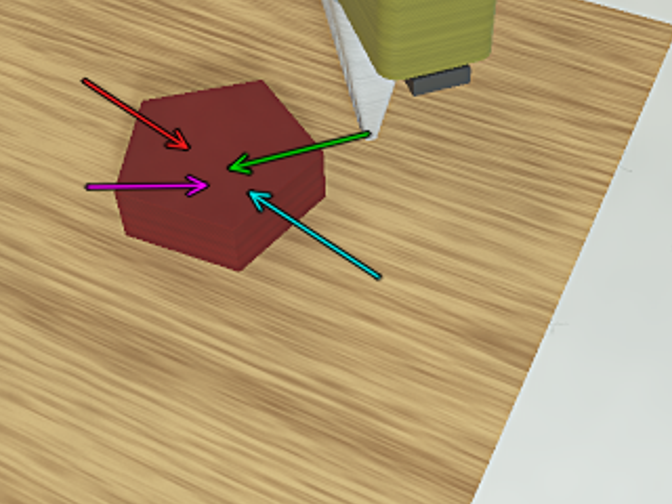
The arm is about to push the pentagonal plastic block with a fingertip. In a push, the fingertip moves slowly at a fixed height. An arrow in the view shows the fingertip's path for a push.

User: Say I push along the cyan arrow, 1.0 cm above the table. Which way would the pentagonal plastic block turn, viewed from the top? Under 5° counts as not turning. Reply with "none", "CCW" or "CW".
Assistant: none
